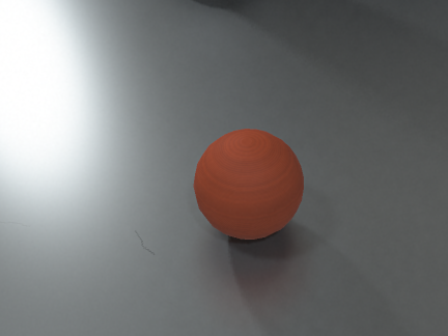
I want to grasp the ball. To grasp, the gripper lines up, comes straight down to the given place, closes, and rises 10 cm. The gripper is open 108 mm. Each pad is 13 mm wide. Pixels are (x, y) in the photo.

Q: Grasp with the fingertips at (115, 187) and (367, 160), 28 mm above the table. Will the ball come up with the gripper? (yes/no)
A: yes
